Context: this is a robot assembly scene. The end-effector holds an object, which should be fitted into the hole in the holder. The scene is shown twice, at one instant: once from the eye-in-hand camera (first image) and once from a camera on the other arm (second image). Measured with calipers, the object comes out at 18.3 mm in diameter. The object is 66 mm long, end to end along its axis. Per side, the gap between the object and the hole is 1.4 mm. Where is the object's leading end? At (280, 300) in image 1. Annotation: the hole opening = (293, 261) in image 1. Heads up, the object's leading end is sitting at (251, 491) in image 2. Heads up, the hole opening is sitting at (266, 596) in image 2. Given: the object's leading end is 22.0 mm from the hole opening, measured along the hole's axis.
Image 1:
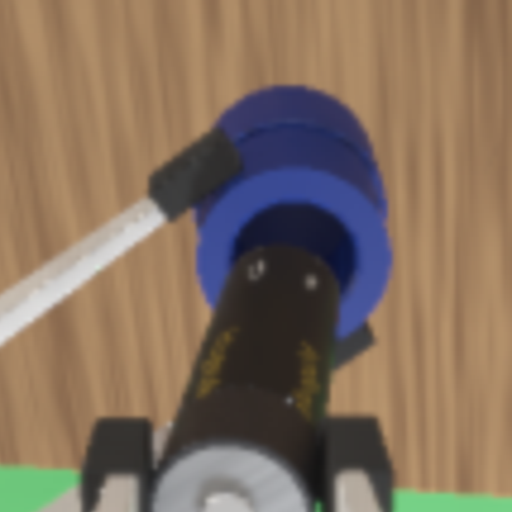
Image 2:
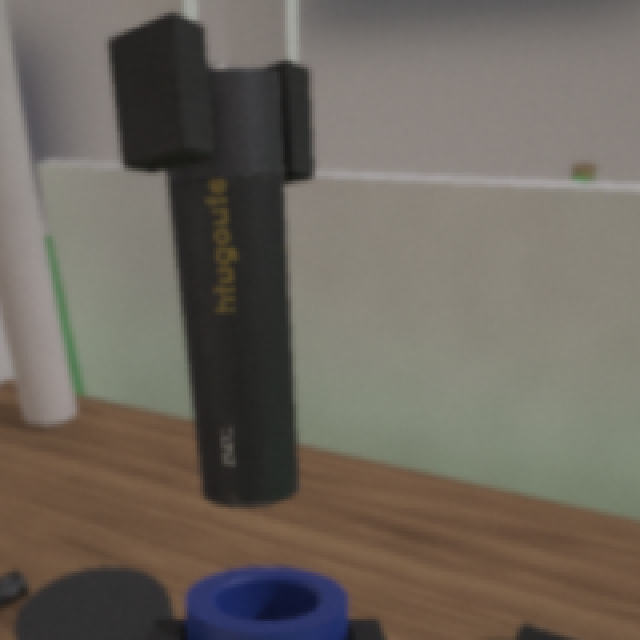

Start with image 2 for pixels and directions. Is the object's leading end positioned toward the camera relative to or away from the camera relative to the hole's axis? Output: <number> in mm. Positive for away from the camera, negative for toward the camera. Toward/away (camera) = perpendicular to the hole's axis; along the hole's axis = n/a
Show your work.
Image 2: tip at (251, 491), hole at (266, 596)
Image 1: tip at (280, 300), hole at (293, 261)
Let g be the gap along the axis, d the offset away from image 2's camera, and s the offset to the right in image 2
s ≈ -2.9 mm
In image 2 it looks 19.7 mm out along the axis: 0.91 g + 0.41 d = 19.7
In image 1 it looks -2.3 mm across the axis (right is positive): 0.84 d + 0.54 s = -2.3
Solving: g = 22.0 mm, d = -0.9 mm
=> -0.9

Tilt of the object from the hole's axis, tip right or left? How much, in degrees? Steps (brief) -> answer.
Tip at (251, 491)
50 mm back along its center line: (226, 191)
If it were straight, that would be at (248, 191)
The difference has a component of 21.6 px left
At about 6.27 px/mm, that's 21.6 / 6.27 = 3.4 mm
Its tail end leans asin(3.4 / 50) = 4° that way, so its tip points right
=> right, 4°

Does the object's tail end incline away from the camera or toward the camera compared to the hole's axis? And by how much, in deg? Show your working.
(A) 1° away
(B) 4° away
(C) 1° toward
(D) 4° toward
If it were straight, the object would be seen about 74° from end-on
It's seen about 70° from end-on
Its tail end leans 74 - 70 = 4° toward the camera, so its tip points away from the camera
=> D
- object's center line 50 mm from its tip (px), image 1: (244, 451)
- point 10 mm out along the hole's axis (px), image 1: (295, 283)
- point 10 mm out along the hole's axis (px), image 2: (266, 549)
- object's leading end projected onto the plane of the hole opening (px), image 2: (251, 598)
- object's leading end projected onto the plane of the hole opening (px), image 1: (278, 251)
